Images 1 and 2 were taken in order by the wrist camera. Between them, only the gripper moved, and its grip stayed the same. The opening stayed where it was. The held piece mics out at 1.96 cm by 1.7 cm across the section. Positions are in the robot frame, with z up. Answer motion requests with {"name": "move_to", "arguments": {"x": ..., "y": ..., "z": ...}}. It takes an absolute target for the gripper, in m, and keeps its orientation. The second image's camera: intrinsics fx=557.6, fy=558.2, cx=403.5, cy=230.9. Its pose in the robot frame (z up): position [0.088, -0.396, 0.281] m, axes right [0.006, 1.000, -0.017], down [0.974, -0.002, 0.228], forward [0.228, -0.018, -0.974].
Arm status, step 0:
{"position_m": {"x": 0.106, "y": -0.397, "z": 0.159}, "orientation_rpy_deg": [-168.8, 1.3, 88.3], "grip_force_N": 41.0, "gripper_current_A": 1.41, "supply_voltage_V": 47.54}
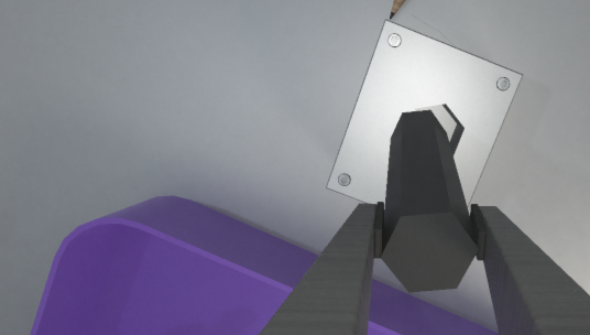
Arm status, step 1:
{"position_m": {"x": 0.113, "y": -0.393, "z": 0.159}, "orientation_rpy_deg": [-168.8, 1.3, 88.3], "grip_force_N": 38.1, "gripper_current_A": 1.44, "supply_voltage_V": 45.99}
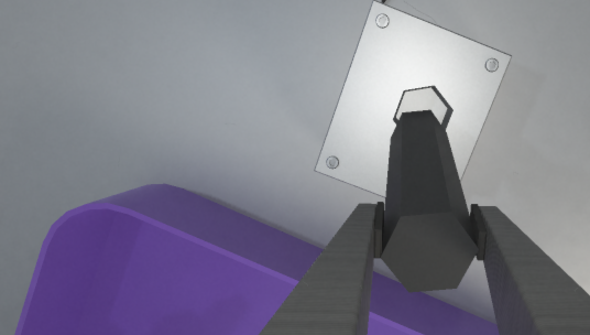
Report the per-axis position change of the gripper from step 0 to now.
{"x": 0.007, "y": 0.004, "z": 0.000}
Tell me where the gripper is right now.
{"x": 0.113, "y": -0.393, "z": 0.159}
